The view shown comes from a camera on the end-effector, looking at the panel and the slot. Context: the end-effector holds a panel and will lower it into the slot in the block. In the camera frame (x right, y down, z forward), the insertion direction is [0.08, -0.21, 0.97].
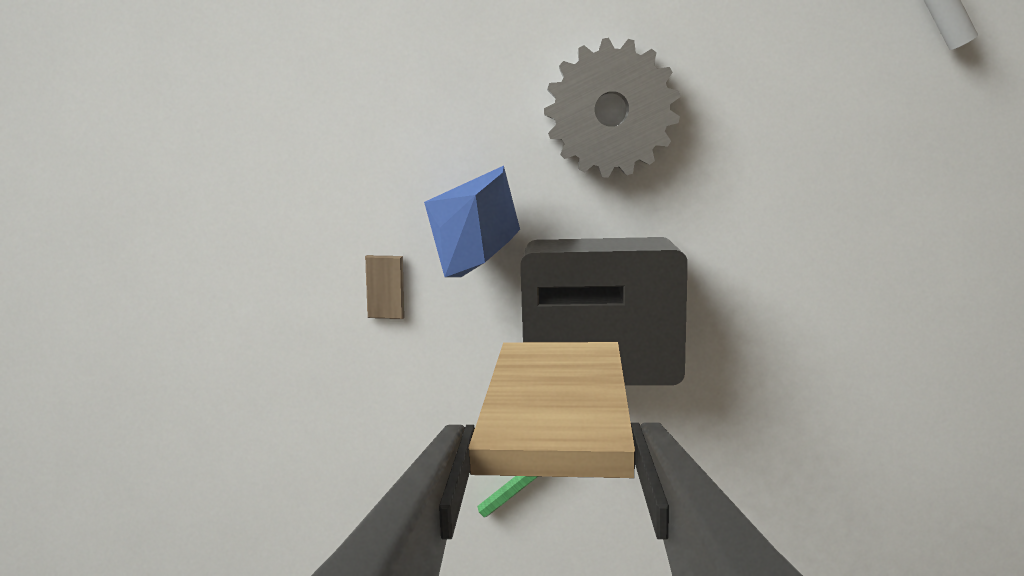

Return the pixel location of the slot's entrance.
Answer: x=580, y=296
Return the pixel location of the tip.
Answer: x=560, y=352
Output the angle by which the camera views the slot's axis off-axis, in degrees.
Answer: 14°
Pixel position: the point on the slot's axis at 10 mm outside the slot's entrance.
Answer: x=581, y=302
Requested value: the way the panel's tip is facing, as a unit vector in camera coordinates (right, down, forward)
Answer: [0.10, -0.26, 0.96]
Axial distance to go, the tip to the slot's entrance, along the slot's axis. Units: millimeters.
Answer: Unclear from nearly end-on: probably 53 to 81 mm. A side view would settle it.
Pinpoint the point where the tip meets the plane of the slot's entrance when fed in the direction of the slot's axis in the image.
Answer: x=561, y=293
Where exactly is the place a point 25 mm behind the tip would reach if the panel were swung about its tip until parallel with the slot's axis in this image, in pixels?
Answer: x=559, y=382
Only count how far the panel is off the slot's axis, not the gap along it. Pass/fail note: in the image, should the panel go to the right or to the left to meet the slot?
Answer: To the right
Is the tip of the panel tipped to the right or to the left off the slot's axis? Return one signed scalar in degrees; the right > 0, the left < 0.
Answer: 1
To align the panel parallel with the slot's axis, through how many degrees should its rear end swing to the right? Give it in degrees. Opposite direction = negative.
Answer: 1
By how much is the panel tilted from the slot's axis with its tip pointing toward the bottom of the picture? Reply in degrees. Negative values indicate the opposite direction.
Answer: -3
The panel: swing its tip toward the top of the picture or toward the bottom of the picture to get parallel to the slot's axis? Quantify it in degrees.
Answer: down, 3°
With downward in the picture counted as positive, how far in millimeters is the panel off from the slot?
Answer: -0.9 mm
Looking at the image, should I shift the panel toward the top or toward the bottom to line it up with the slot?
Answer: Shift it toward the bottom of the image.
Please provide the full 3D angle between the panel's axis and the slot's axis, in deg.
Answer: 3°
